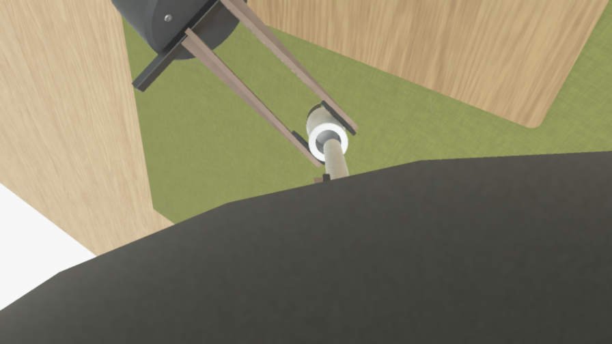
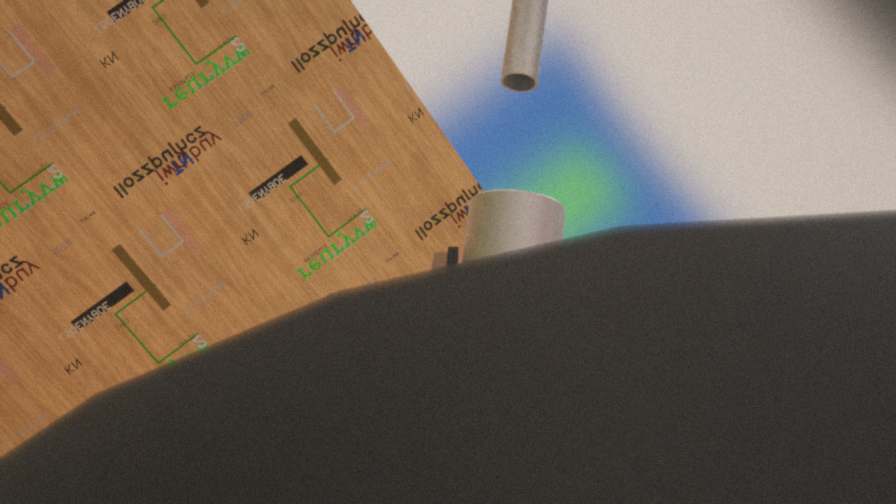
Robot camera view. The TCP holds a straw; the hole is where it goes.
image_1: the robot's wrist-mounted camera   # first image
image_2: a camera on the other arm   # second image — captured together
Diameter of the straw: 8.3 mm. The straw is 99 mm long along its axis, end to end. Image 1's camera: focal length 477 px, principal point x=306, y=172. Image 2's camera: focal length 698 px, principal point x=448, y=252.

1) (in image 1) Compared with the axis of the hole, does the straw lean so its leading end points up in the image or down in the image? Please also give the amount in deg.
2° up
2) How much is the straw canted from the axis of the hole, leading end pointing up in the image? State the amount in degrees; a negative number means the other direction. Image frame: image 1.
2
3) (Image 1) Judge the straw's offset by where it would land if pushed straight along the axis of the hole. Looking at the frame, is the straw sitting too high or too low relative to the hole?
Too high
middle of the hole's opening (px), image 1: x=328, y=142
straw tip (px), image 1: x=332, y=147
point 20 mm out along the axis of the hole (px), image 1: x=329, y=150
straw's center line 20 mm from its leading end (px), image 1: x=334, y=158
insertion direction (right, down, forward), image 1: [0.01, -0.24, 0.97]
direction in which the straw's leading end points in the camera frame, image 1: [0.01, -0.27, 0.96]
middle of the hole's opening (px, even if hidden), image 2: x=517, y=205
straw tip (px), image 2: x=519, y=82
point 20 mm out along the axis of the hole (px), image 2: x=526, y=120
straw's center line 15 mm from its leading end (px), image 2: x=527, y=24
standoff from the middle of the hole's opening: 28.4 mm
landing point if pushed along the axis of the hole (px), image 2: x=505, y=202
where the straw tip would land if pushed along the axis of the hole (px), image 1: x=330, y=137
